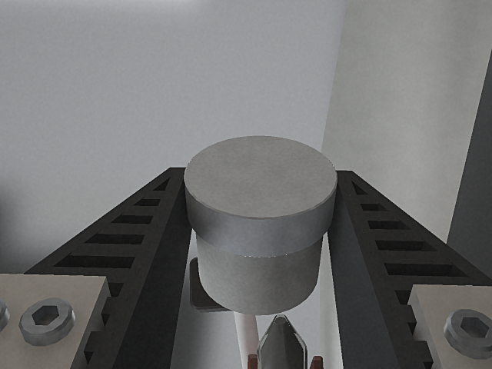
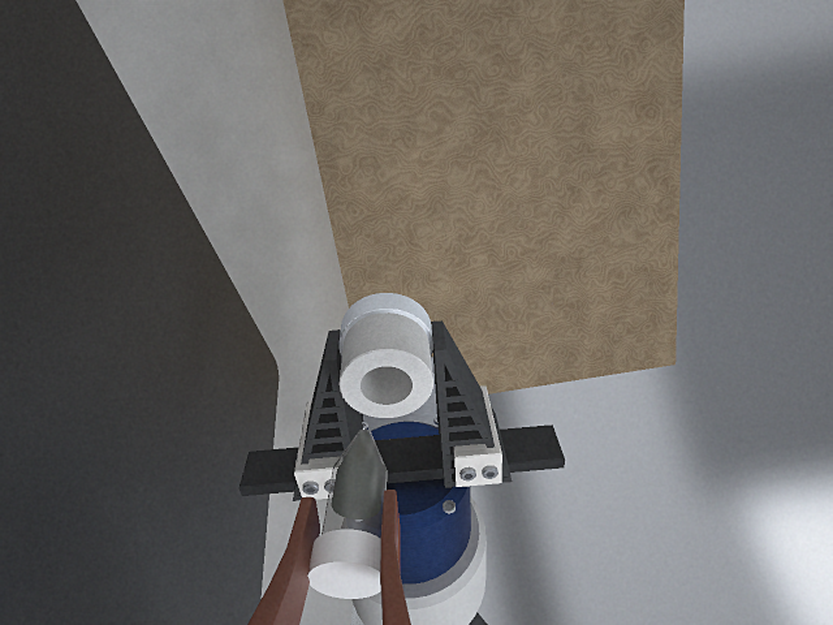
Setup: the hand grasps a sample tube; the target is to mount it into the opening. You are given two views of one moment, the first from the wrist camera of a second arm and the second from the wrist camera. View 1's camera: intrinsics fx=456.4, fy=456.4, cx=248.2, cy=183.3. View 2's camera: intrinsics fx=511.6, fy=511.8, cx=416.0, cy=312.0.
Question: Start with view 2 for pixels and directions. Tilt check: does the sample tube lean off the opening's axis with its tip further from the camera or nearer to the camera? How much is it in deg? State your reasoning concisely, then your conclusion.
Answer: If it were straight, the sample tube would be seen about 48° from end-on
It's seen about 51° from end-on
Its rear end leans 51 - 48 = 3° further from the camera, so its tip points nearer to the camera
Answer: 3 deg nearer
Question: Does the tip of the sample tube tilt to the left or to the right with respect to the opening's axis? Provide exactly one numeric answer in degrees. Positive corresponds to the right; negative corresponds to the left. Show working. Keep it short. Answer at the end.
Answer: Tip at (364, 433)
30 mm back along its center line: (352, 534)
If it were straight, that would be at (360, 531)
The difference has a component of 8.1 px to the left
At about 4.26 px/mm, that's 8.1 / 4.26 = 1.9 mm
Its rear end leans asin(1.9 / 30) = 4° that way, so its tip points to the right
Answer: 4
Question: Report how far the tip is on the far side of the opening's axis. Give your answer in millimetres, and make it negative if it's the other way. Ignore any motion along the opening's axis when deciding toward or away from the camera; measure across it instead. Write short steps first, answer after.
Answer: Tip at (364, 433), opening at (386, 386)
Gap along the axis ≈ 18.3 mm
Pushed straight in, it lands at (366, 388)
Its miss has a component of 2.2 px further from the camera
Scale that way ≈ 2.35 px/mm
Offset = 2.2 / 2.35 = 0.9 mm
Answer: 0.9
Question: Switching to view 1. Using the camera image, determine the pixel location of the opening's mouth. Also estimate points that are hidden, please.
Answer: (258, 269)
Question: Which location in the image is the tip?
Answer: (280, 319)
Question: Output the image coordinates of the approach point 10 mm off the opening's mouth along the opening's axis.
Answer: (258, 297)
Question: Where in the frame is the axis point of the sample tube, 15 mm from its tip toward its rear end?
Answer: (282, 355)
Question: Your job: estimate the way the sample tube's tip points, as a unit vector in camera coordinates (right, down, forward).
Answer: [-0.07, -0.85, -0.53]
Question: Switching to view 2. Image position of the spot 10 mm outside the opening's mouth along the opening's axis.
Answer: (386, 409)
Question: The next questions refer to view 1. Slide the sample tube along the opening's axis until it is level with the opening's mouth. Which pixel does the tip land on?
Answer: (283, 270)
